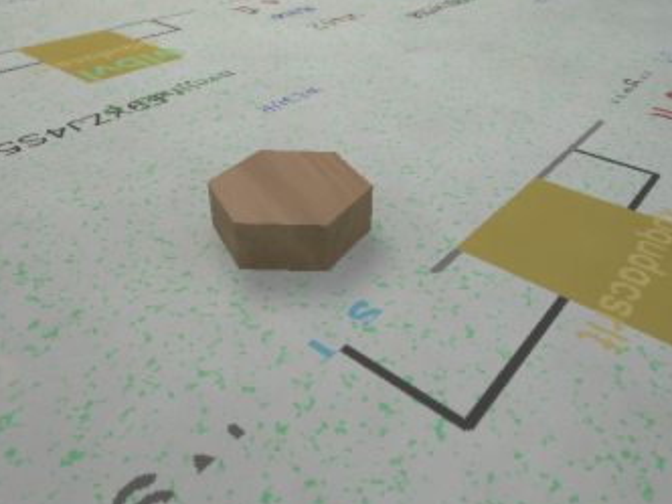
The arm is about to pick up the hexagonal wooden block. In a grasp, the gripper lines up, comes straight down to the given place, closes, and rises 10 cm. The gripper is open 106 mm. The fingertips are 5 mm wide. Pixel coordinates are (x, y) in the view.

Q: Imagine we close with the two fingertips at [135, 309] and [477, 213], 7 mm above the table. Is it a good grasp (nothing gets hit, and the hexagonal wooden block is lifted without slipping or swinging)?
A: No.
